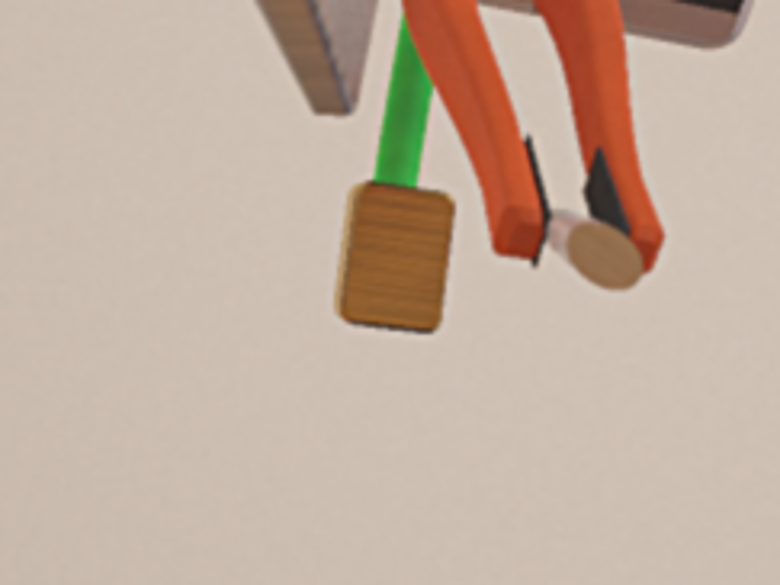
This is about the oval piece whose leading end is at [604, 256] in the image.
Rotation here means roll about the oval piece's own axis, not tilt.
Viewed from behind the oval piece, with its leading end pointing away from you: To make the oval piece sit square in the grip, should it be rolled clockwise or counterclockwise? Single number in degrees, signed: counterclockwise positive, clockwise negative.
-27
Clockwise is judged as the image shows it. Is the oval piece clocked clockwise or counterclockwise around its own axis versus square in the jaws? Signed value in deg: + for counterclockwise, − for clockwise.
-27
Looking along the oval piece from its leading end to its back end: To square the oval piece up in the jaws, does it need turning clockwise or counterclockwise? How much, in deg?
Counterclockwise, 27°
